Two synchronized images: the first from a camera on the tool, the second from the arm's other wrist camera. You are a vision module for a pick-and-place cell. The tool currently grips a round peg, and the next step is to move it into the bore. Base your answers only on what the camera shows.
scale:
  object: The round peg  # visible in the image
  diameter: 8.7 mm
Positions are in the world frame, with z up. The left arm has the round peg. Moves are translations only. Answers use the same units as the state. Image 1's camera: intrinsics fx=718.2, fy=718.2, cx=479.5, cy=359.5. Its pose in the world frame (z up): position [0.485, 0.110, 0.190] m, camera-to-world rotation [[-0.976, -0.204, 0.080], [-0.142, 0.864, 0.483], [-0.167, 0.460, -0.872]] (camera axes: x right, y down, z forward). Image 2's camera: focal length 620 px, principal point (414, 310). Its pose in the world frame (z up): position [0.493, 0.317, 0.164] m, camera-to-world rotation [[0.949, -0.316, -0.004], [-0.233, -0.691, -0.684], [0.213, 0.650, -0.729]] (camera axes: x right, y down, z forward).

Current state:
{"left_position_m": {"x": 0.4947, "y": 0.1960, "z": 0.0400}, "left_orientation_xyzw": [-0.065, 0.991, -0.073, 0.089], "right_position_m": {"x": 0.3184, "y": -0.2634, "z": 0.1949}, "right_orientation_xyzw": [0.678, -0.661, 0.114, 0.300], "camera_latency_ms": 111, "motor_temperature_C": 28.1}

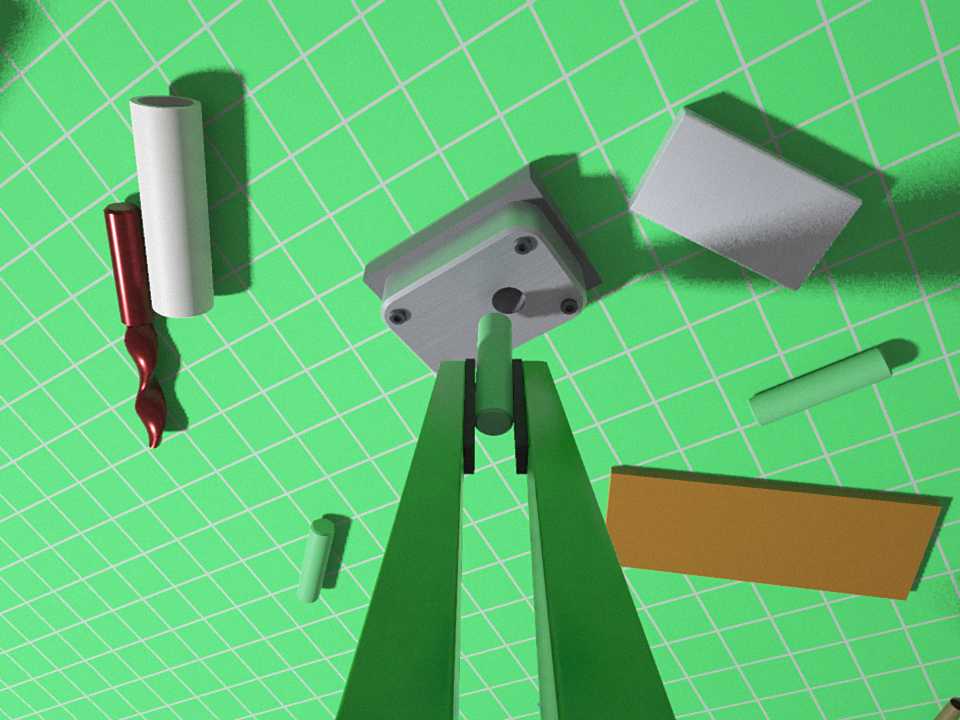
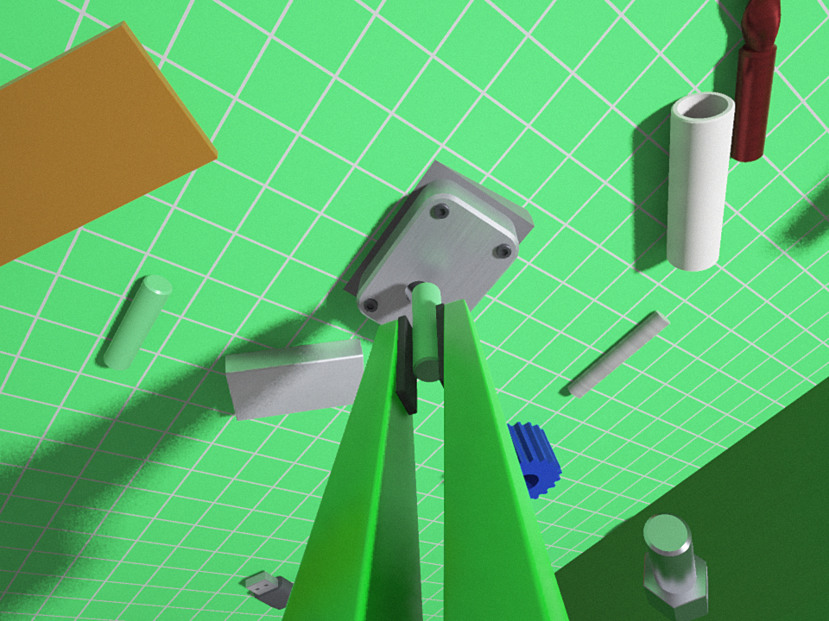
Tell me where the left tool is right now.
{"x": 0.4947, "y": 0.1960, "z": 0.0400}

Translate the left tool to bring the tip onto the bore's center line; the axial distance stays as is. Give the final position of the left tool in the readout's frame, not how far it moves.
{"x": 0.4915, "y": 0.1929, "z": 0.0401}
